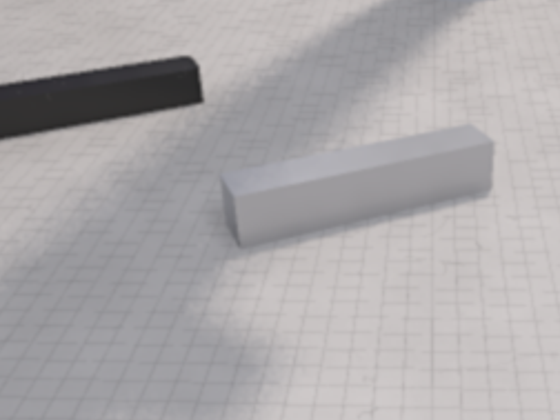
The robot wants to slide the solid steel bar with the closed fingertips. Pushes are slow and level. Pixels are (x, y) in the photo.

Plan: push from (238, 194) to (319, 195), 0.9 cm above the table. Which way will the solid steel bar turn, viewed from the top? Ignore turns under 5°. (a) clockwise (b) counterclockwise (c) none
b
